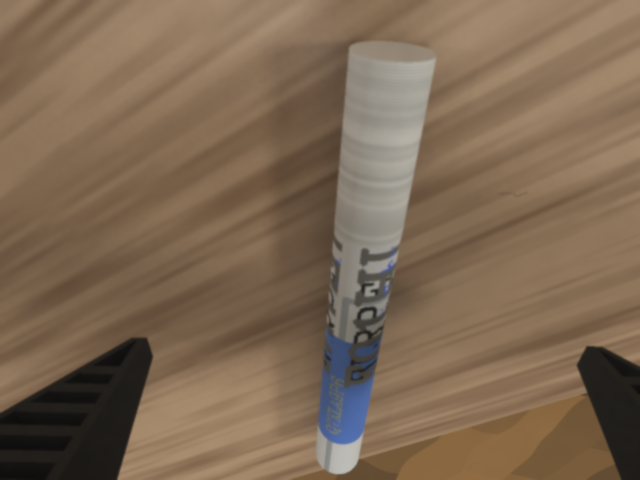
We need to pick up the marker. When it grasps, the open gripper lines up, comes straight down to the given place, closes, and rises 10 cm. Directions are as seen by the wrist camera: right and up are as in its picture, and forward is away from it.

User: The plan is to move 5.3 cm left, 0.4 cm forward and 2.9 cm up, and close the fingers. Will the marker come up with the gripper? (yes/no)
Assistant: no

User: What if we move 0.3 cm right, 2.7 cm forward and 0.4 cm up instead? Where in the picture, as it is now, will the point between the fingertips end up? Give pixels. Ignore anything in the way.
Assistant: (366, 316)

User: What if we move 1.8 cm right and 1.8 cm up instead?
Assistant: (439, 276)
